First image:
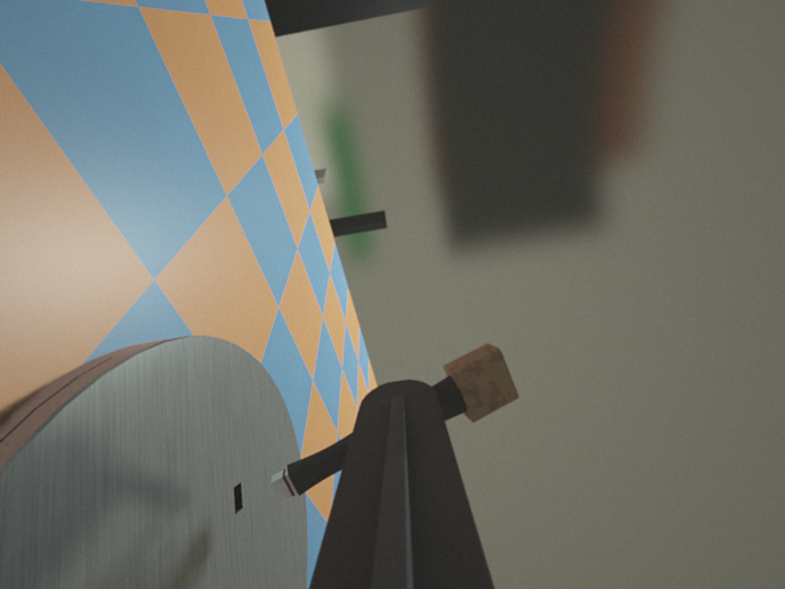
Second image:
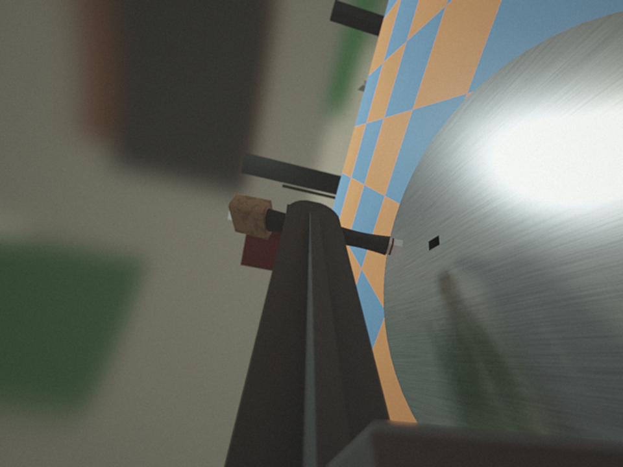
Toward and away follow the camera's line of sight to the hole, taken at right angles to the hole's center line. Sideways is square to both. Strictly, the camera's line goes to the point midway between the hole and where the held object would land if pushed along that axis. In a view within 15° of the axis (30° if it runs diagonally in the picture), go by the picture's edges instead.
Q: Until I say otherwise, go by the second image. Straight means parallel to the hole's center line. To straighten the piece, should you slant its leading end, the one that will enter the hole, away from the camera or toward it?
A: away
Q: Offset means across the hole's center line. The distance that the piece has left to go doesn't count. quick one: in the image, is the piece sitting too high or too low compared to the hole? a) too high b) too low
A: b
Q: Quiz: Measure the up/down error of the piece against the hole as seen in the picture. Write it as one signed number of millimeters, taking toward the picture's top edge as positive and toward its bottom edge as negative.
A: -4.8 mm
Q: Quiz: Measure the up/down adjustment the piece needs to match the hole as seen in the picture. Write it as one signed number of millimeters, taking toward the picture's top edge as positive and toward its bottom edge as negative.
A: +4.8 mm
